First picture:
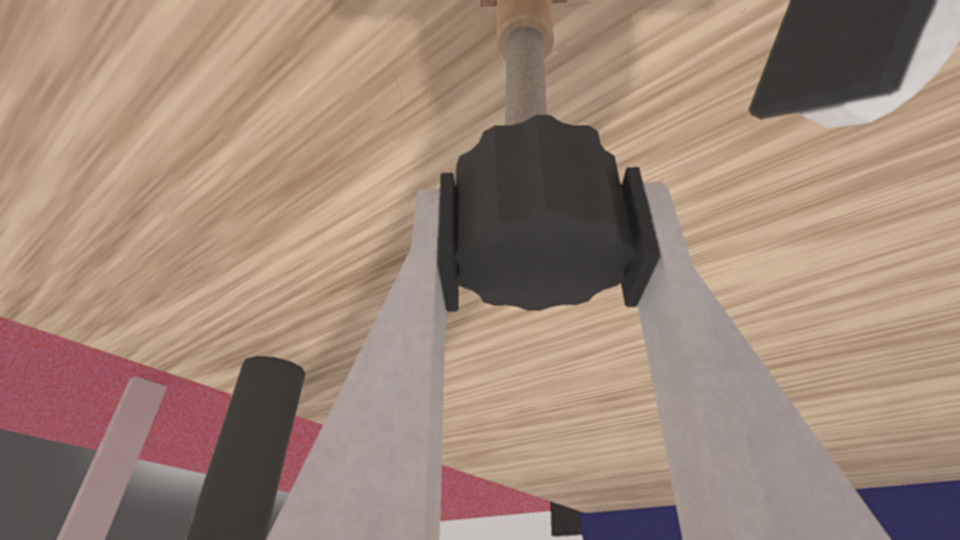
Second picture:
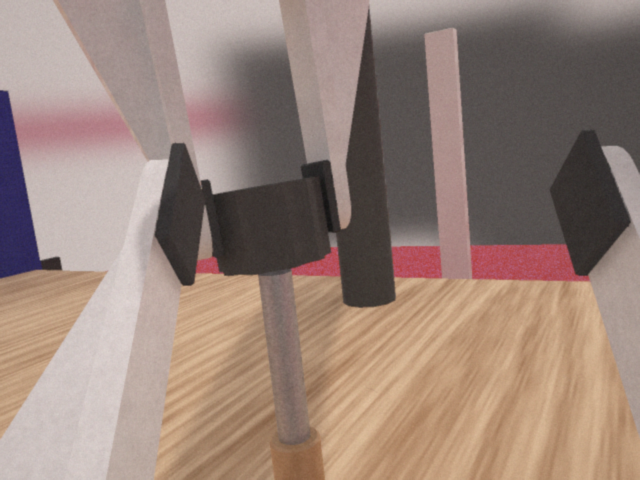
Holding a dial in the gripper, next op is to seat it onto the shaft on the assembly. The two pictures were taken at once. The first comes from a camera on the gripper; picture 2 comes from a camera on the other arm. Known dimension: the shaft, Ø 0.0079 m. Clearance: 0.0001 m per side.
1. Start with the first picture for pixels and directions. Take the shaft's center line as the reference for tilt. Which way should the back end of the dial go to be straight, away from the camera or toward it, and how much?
Toward the camera, 2 degrees.
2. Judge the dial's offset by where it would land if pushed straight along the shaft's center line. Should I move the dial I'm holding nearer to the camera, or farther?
I should move it farther.
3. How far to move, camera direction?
4.4 mm away from the camera.
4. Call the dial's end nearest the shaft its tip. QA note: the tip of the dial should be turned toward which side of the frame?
Right
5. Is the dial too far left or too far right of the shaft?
right
